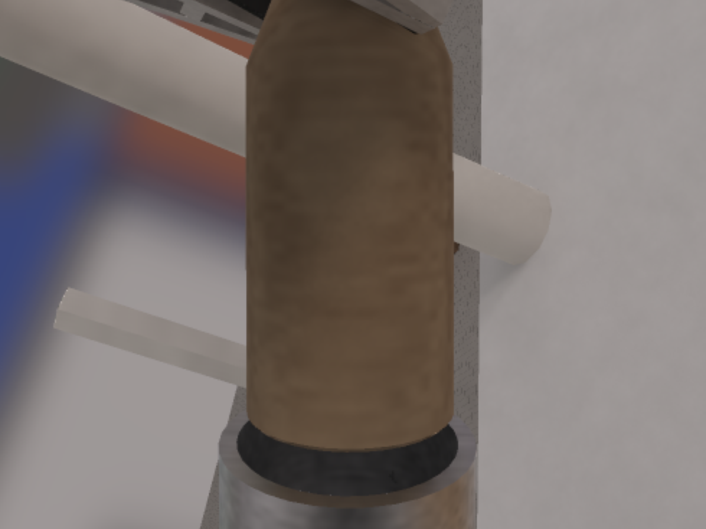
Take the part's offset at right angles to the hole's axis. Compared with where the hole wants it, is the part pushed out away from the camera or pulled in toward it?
Pushed out
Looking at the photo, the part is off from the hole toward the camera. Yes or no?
No
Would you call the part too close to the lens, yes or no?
No
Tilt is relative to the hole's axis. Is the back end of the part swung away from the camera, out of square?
Yes
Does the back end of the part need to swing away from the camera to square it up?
No
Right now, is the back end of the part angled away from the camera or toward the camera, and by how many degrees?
Away from the camera, 3 degrees
